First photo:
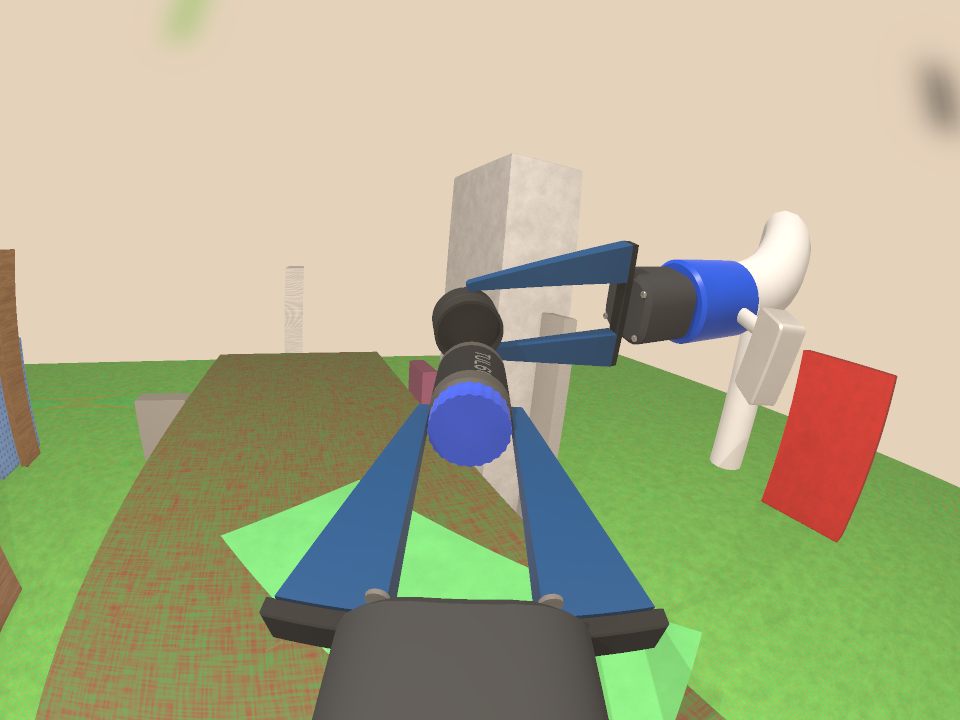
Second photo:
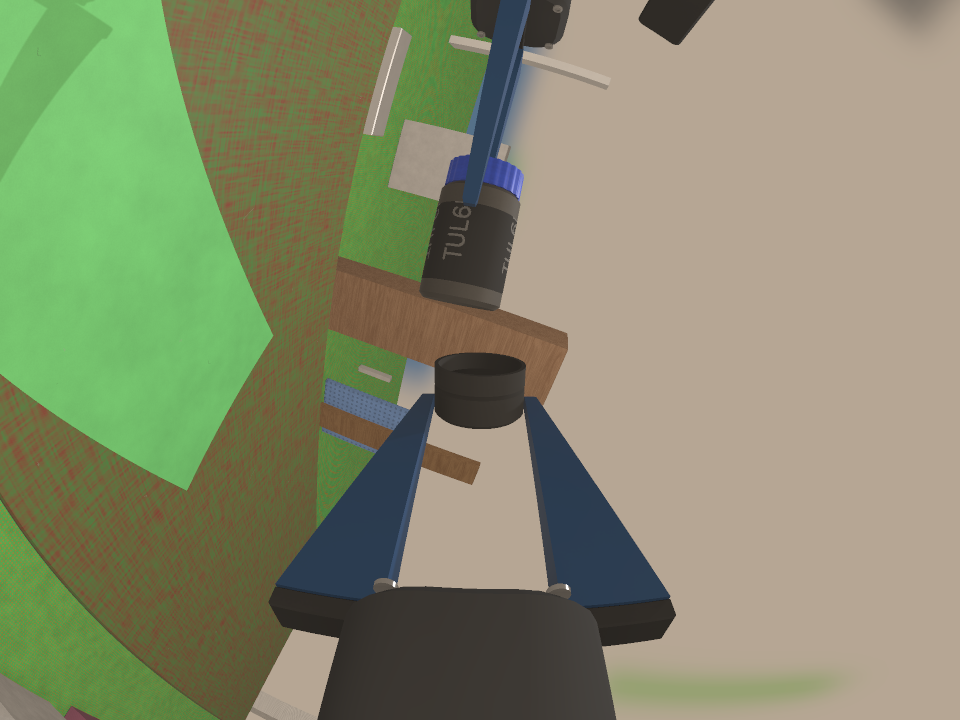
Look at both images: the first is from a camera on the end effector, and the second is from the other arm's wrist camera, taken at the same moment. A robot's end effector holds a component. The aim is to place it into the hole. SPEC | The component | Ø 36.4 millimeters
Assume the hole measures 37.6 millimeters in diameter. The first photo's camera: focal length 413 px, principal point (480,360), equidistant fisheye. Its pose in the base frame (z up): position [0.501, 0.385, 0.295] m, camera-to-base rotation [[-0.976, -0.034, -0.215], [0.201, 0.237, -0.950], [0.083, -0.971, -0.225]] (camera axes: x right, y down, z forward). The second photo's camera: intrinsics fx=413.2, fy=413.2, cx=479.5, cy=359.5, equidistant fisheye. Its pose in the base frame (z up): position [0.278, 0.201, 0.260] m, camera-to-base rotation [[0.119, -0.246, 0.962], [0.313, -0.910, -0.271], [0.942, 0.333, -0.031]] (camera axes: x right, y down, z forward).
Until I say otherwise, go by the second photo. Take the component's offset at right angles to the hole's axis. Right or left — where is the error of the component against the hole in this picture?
Left

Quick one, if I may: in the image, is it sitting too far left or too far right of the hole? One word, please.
left

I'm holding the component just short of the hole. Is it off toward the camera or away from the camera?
It's off away from the camera.

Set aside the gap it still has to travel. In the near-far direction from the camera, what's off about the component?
It's too far from the camera.

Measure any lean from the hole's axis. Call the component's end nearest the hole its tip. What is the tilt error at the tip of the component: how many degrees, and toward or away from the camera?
9° toward the camera

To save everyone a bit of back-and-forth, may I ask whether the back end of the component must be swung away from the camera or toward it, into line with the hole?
Toward

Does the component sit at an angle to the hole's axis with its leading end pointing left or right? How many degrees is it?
Left, 10°

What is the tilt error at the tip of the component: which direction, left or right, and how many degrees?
Left, 10°
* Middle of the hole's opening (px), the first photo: (469,333)
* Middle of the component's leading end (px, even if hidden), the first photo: (471,372)
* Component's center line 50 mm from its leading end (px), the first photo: (470,416)
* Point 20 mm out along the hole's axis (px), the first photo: (474,349)
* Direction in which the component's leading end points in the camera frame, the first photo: [-0.01, -0.36, 0.93]
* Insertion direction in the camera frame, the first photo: [-0.17, -0.51, 0.85]
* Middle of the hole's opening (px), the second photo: (480,363)
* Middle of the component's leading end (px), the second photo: (458,303)
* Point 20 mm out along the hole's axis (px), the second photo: (481,319)
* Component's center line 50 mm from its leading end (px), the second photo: (480,197)
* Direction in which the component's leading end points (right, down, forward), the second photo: [-0.20, 0.98, 0.08]
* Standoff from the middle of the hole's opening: 26.2 mm
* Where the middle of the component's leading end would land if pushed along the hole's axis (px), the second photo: (457,360)
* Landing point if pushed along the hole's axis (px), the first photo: (465,349)
